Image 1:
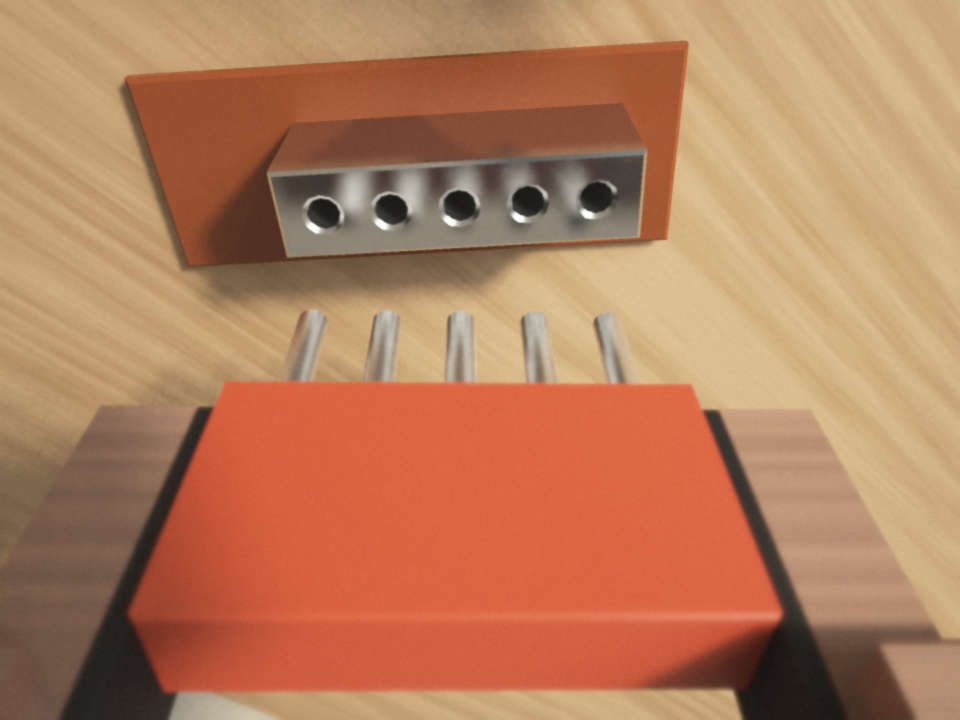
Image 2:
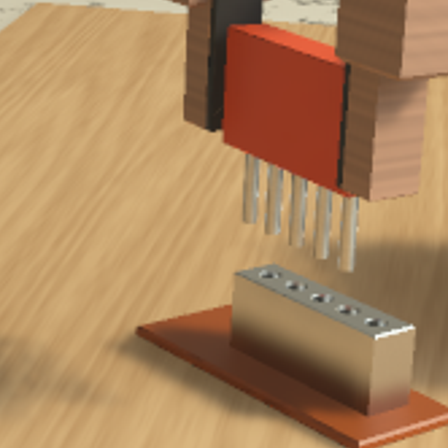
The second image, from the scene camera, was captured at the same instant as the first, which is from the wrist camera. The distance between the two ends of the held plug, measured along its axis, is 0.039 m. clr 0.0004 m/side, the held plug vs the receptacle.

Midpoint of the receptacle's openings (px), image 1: (459, 207)
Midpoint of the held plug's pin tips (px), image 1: (460, 322)
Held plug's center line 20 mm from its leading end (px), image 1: (460, 451)
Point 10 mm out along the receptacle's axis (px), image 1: (458, 248)
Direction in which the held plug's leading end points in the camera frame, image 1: [-0.02, -0.60, 0.80]
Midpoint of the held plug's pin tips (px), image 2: (295, 244)
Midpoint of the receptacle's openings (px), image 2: (321, 297)
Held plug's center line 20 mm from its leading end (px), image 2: (302, 145)
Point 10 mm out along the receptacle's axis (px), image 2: (325, 250)
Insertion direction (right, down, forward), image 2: [-0.06, 0.94, 0.34]
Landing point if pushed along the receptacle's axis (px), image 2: (291, 304)
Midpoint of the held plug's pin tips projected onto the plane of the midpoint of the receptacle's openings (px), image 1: (461, 265)
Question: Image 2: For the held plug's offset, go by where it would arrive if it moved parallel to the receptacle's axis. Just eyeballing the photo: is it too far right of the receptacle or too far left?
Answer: It's too far left.
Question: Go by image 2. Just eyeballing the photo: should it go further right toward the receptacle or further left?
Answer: It should go further right.
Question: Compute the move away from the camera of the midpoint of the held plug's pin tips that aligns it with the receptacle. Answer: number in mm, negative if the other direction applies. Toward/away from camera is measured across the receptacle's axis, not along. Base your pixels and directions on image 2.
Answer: 5
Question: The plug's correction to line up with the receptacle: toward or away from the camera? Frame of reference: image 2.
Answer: Away
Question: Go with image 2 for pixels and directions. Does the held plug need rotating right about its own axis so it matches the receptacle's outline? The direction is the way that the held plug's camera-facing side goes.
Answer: Yes
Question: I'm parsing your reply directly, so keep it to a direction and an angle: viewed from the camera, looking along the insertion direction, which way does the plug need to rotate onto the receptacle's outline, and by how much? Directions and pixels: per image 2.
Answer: counterclockwise 4°
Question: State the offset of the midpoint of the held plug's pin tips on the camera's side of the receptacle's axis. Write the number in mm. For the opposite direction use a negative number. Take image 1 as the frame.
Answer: -8
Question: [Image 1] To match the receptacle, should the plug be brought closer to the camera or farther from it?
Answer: Closer
